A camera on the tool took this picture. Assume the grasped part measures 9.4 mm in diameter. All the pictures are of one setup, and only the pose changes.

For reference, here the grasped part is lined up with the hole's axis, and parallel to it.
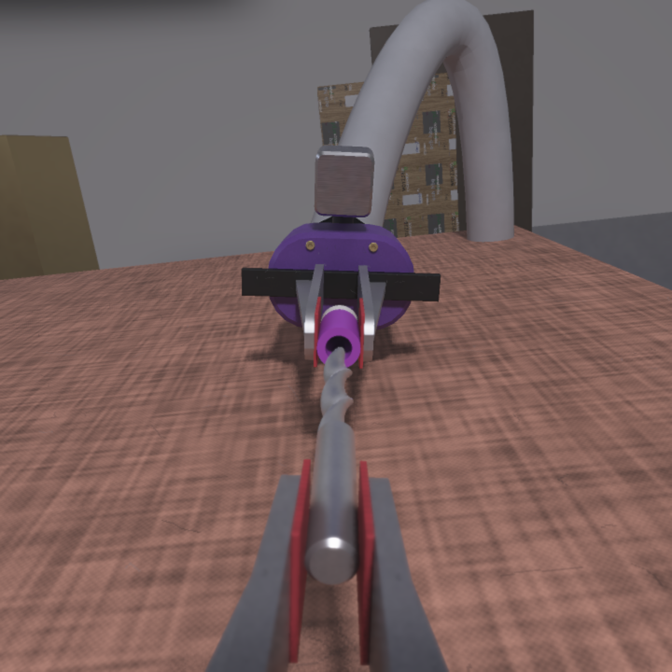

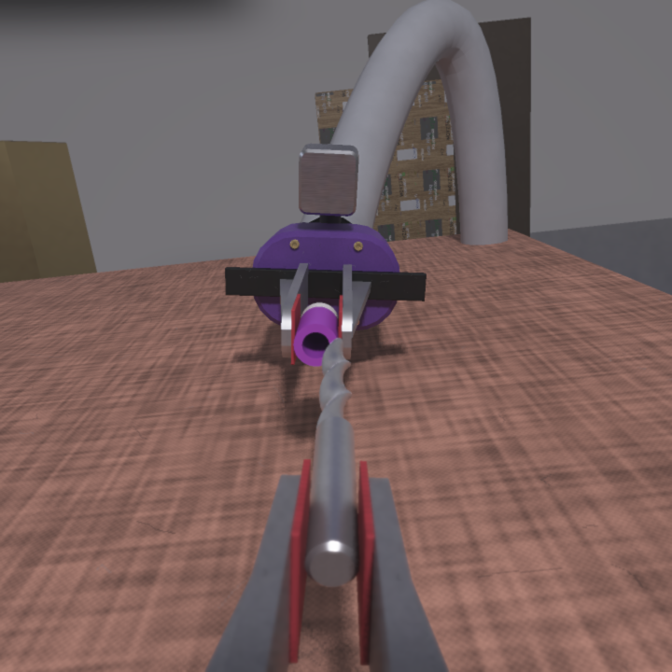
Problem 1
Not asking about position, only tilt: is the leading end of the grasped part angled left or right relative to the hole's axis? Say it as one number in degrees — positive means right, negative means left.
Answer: -1
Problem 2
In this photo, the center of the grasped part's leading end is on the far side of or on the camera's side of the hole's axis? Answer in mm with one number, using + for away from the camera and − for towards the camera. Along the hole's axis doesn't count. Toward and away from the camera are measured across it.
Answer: -2

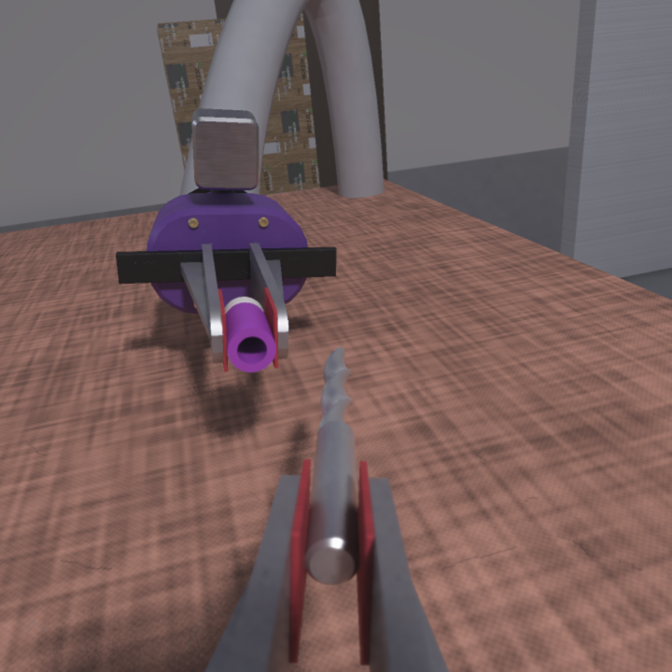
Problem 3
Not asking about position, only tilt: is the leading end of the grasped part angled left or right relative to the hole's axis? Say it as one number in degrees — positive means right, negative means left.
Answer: 11
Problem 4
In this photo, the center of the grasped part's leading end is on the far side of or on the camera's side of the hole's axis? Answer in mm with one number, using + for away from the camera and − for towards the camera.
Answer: 15
